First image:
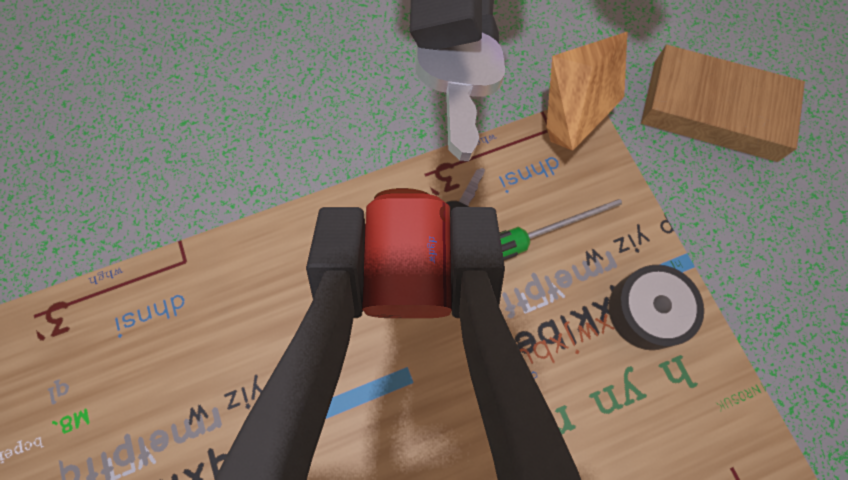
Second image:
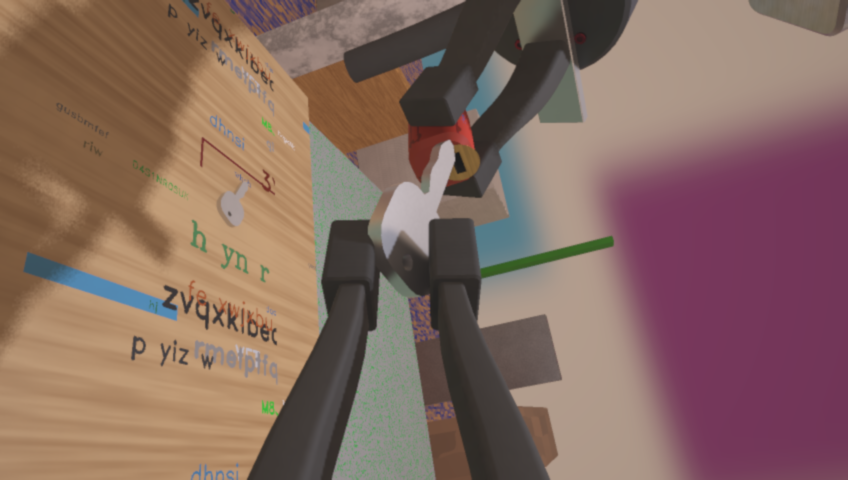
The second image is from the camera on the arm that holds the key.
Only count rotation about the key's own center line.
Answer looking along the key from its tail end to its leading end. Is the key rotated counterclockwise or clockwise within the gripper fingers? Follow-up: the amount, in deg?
counterclockwise, 30°
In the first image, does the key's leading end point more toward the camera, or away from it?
toward
